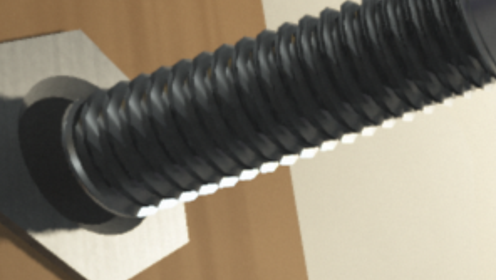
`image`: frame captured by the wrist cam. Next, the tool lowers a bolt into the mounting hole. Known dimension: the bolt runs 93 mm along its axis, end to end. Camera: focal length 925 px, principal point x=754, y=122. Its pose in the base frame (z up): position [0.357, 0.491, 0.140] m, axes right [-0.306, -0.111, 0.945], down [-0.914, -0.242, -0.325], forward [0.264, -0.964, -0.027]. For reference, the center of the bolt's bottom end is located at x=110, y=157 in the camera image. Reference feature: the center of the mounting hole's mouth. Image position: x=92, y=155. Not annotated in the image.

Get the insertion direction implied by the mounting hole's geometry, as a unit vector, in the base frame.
[0.00, 0.00, -1.00]
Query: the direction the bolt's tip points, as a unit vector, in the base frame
[-0.03, 0.03, -1.00]
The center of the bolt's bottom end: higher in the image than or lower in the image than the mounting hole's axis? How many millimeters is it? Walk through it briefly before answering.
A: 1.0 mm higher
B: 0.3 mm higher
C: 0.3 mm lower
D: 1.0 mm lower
Tip at x=110, y=157, mounting hole at x=92, y=155
Gap along the axis ≈ 2.2 mm
Pushed straight in, it lands at x=93, y=163
Its miss has a component of 8.6 px down in the image
Scale that way ≈ 8.59 px/mm
Offset = 8.6 / 8.59 = 1.0 mm
Answer: D
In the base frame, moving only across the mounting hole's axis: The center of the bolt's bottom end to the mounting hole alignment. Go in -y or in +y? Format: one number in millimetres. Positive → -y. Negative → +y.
0.0
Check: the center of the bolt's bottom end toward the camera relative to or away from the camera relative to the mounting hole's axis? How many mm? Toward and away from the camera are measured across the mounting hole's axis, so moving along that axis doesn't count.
toward, 0.5 mm
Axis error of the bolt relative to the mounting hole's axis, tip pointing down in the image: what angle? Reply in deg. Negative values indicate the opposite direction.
1
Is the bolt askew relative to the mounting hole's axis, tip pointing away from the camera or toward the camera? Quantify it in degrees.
toward, 2°
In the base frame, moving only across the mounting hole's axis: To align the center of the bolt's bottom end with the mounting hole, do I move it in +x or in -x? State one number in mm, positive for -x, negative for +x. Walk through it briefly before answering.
Move down in the image ≈ -1.0 mm, along [-0.89, -0.45, 0.00]
Move away from the camera ≈ 0.5 mm, along [0.45, -0.89, 0.00]
x: -1.0 × -0.89 + 0.5 × 0.45 = 1.1 mm
Answer: -1.1
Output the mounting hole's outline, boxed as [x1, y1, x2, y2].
[33, 91, 143, 219]
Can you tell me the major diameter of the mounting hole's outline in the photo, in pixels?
140 px
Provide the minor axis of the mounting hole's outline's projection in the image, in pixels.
93 px
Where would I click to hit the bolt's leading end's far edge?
x=144, y=145
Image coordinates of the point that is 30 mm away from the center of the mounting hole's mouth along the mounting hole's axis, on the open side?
x=325, y=73
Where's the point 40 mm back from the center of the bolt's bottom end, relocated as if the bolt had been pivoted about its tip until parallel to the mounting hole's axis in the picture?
x=423, y=48
